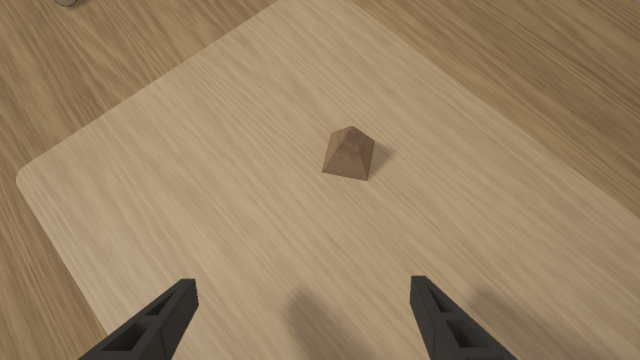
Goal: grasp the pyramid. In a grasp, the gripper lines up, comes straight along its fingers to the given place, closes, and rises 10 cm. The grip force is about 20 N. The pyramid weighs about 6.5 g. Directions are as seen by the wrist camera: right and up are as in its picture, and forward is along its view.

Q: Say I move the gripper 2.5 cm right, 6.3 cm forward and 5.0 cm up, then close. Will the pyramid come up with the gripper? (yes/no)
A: no

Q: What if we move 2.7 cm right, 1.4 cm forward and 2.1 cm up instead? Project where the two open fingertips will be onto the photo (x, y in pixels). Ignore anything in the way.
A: (266, 237) and (461, 234)
